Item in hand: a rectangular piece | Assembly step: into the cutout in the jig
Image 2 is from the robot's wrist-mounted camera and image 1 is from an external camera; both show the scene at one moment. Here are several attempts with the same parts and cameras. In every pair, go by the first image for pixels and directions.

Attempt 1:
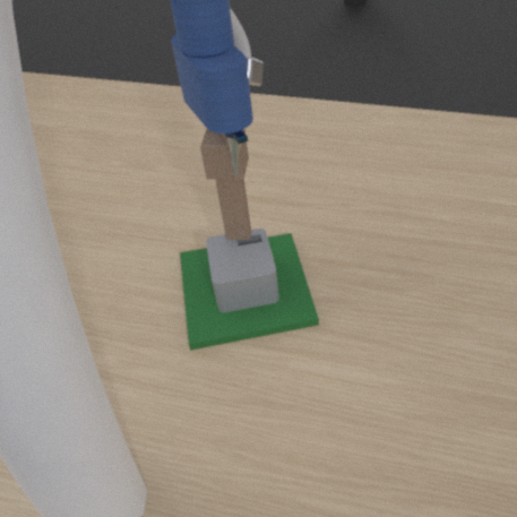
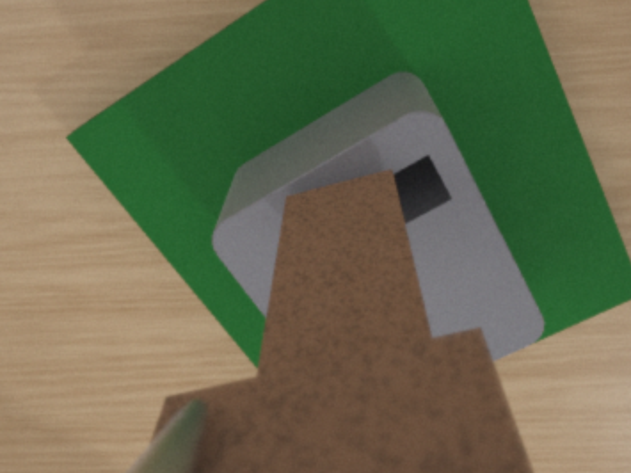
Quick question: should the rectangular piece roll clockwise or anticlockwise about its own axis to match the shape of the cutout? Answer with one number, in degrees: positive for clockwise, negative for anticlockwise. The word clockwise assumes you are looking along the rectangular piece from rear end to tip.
-16
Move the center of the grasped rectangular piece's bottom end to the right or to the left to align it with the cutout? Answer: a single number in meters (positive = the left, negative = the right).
-0.0104
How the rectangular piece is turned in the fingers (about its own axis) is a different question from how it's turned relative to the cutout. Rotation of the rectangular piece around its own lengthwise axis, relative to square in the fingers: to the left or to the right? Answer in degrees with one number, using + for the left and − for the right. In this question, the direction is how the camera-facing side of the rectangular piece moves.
31
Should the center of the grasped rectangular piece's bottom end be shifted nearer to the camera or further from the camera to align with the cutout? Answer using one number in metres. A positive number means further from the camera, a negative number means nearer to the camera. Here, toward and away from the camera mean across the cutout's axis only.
-0.0058
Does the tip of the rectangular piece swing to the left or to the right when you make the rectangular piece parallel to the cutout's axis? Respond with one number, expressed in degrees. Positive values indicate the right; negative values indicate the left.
0
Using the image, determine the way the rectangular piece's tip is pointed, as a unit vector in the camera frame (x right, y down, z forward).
[0.04, 0.72, 0.69]

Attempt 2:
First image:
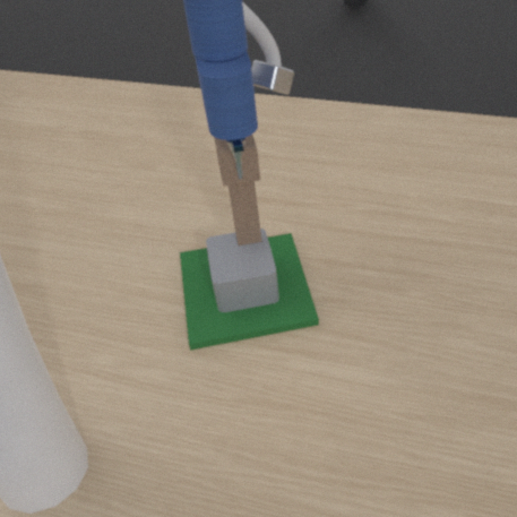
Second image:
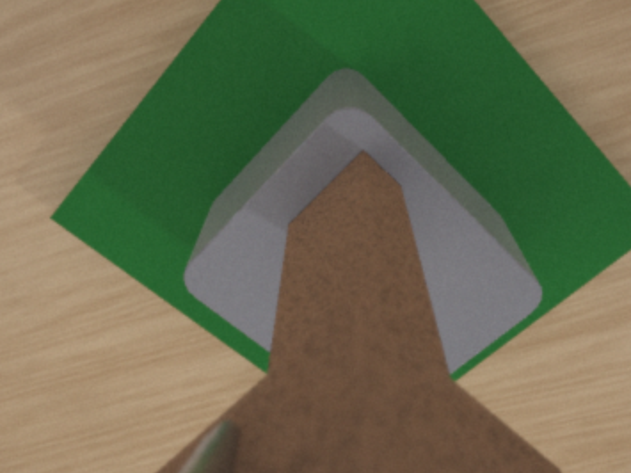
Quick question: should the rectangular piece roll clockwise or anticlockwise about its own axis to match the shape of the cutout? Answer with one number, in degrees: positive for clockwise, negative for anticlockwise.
0
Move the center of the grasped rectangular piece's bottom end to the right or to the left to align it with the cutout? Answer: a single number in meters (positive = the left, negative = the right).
0.0000
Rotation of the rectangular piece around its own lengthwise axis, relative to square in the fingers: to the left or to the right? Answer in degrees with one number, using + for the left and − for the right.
0
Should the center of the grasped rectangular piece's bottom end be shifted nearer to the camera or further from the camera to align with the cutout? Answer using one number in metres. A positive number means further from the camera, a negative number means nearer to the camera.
0.0000
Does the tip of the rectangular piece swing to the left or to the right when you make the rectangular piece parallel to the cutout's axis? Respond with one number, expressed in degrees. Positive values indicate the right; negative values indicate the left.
0
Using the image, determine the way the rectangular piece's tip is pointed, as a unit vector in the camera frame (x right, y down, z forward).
[0.04, 0.72, 0.69]
